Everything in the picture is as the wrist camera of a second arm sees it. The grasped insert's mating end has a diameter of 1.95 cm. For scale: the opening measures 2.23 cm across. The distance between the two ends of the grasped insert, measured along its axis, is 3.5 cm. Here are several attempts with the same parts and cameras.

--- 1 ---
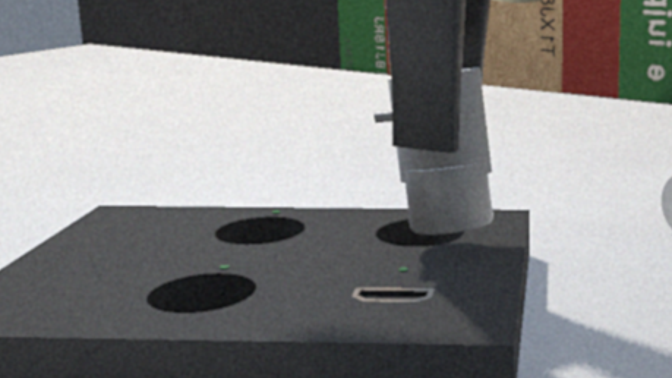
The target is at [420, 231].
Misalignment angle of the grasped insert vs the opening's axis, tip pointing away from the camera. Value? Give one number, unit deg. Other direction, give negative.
-7.9
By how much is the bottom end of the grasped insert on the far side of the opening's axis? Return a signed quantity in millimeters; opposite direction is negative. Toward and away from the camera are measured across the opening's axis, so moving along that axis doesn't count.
-15.4
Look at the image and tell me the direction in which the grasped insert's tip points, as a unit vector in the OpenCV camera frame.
[0.11, 0.99, 0.12]

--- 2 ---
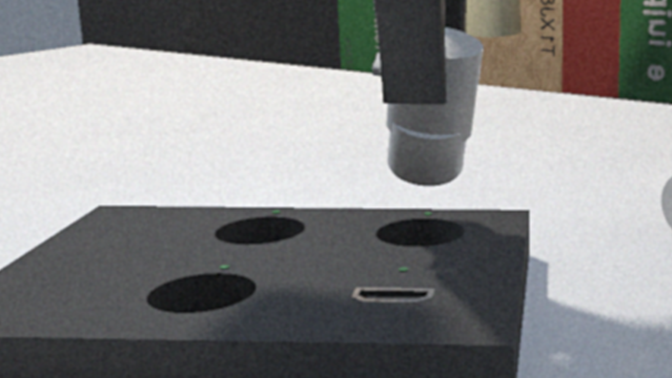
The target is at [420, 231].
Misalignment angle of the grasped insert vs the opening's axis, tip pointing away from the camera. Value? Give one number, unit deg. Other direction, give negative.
19.7
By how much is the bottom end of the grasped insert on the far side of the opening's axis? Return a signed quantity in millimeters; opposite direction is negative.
9.0
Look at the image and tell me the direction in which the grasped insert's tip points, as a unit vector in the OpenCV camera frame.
[-0.13, 0.83, 0.54]

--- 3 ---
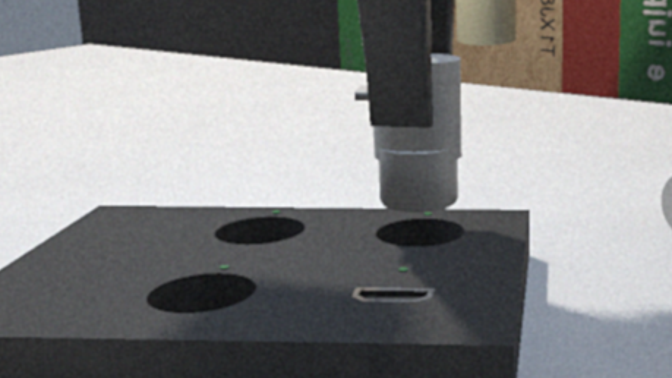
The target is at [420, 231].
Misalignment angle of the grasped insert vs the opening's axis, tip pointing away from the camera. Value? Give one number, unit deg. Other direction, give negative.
0.0
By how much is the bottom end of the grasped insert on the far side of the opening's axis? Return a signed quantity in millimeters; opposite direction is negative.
0.0
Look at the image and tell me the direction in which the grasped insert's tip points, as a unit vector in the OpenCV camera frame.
[0.00, 0.97, 0.24]

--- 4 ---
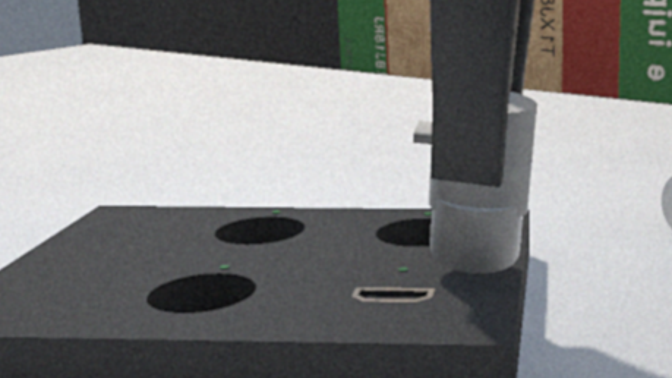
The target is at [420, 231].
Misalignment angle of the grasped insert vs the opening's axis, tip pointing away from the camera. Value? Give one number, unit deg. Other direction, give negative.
6.9
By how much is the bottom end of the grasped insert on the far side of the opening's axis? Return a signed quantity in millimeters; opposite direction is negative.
-29.7
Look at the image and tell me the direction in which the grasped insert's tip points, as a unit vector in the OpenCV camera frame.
[-0.08, 0.93, 0.35]

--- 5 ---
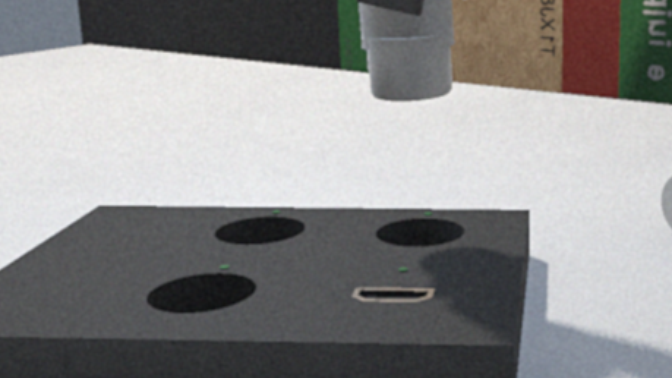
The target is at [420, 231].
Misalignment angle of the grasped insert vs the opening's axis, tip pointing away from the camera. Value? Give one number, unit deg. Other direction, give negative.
1.0
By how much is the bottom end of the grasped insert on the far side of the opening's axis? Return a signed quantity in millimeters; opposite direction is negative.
-1.8
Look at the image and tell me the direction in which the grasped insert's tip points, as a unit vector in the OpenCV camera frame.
[0.04, 0.96, 0.26]

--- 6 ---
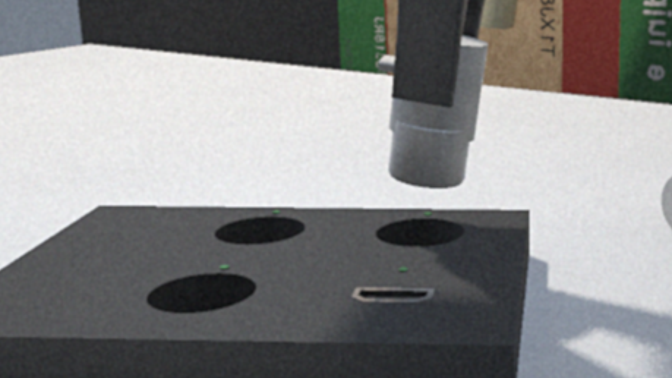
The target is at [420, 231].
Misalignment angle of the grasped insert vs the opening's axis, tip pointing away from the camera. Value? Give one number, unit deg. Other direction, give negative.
1.8
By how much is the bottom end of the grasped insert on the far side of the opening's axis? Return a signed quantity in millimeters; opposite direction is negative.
4.7
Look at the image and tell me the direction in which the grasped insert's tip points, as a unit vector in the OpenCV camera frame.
[-0.14, 0.96, 0.26]

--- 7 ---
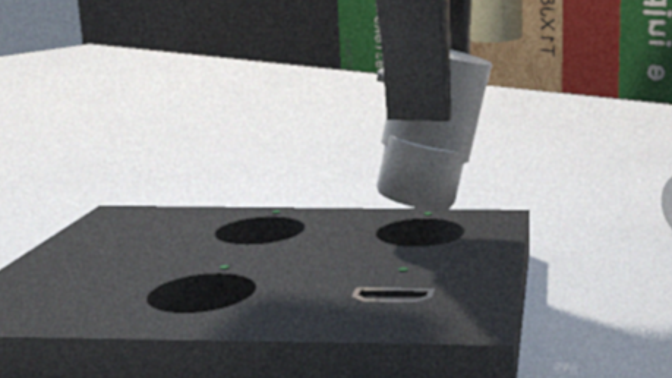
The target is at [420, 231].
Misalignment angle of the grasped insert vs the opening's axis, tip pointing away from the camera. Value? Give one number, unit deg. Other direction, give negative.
-0.7
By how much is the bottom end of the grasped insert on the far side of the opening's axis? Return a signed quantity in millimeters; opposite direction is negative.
-6.2
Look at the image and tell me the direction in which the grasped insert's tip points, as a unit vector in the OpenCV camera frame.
[-0.23, 0.95, 0.20]

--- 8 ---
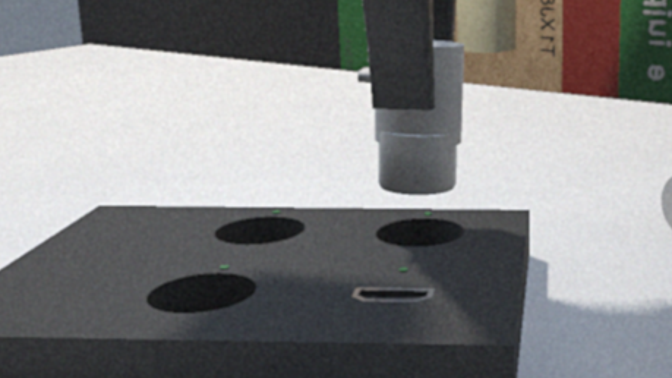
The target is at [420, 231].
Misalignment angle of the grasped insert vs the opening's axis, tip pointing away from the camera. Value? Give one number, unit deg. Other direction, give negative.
-1.9
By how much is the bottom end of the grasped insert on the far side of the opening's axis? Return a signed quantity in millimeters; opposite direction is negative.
1.9
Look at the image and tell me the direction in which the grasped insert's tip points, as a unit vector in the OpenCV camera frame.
[-0.04, 0.98, 0.21]
